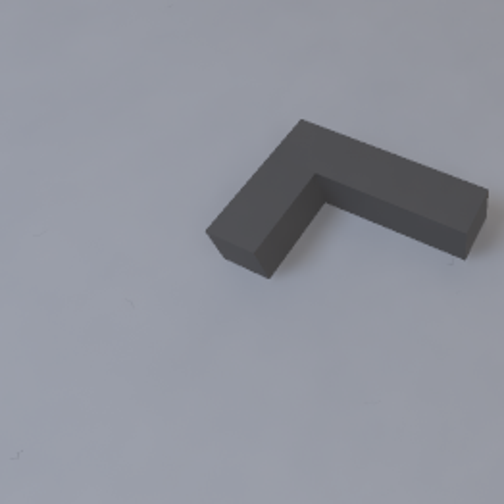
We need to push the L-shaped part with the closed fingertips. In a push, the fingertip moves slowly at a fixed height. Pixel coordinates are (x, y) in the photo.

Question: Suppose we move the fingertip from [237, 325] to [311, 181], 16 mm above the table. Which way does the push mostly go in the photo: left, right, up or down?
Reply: up

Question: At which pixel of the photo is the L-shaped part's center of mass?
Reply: [347, 195]

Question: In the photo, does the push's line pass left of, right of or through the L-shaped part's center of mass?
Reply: Left of it

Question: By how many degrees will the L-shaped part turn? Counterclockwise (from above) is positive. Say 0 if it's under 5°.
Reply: -16
